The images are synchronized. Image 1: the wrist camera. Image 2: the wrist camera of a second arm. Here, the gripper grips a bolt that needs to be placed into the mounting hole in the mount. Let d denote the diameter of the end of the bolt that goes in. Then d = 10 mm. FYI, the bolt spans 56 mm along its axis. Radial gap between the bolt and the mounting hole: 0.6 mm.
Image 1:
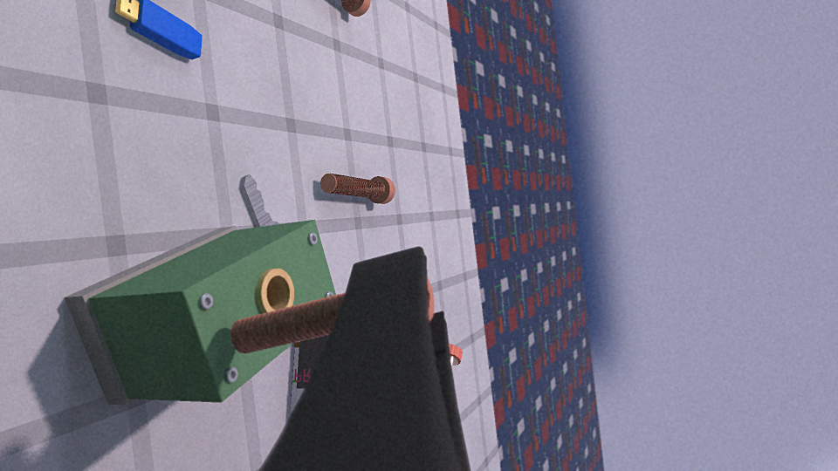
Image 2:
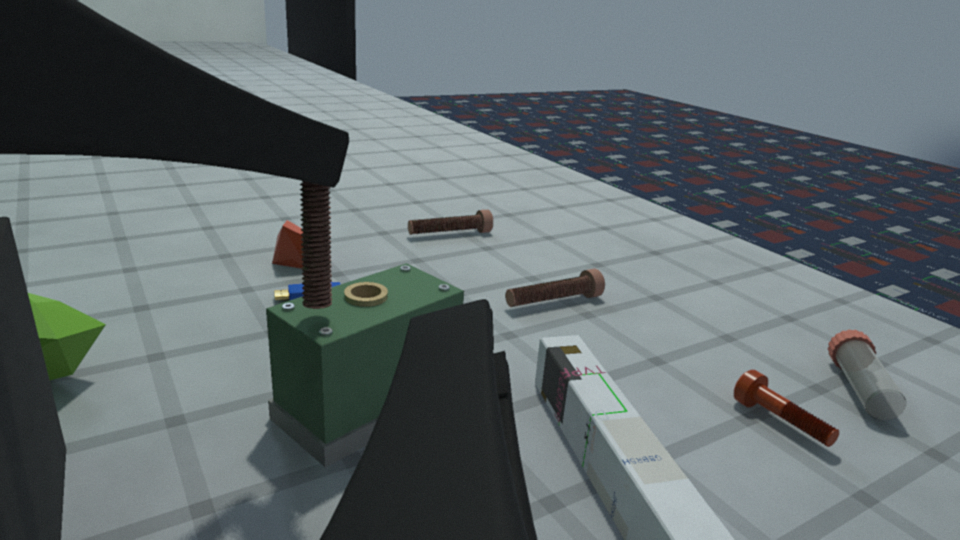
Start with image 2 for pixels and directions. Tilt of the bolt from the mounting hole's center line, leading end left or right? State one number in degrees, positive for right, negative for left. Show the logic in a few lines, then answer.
Leading end at (317, 304)
30 mm back along its center line: (315, 216)
If it were straight, that would be at (313, 220)
The difference has a component of 1.7 px right
At about 3.22 px/mm, that's 1.7 / 3.22 = 0.5 mm
Its tail end leans asin(0.5 / 30) = 1° that way, so its leading end points left
=> -1
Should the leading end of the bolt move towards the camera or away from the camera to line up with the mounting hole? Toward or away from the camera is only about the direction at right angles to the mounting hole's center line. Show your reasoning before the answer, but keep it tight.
Image 2: leading end at (317, 304), mounting hole at (366, 291)
Image 1: leading end at (241, 336), mounting hole at (278, 293)
Let g be the gap along the axis, d the offset away from image 2's camera, and s the offset to the right in image 2
s ≈ -16.8 mm
In image 2 it looks -4.3 mm out along the axis: 0.9 g + 0.44 d + 0.02 s = -4.3
In image 1 it looks 11.4 mm across the axis (down is positive): -0.97 d + 0.23 s = 11.4
Solving: g = 3.3 mm, d = -15.7 mm
=> away
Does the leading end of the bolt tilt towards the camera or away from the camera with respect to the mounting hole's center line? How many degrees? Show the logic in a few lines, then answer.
If it were straight, the bolt would be seen about 63° from end-on
It's seen about 73° from end-on
Its tail end leans 73 - 63 = 10° away from the camera, so its leading end points towards the camera
=> towards, 10°
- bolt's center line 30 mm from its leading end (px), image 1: (332, 315)
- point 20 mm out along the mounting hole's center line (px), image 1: (331, 289)
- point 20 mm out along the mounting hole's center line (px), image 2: (365, 240)
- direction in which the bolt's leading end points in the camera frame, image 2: [-0.05, 0.97, 0.25]
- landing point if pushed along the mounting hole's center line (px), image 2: (317, 313)
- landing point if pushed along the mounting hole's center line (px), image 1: (233, 336)
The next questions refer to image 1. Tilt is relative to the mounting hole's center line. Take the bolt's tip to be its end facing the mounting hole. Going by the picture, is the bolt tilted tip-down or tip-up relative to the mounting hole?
tip-down
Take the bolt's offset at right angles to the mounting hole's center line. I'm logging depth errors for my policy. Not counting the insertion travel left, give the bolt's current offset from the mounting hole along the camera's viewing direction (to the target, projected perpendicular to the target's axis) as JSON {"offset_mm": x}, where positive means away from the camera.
{"offset_mm": -19.5}
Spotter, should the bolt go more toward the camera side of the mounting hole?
No
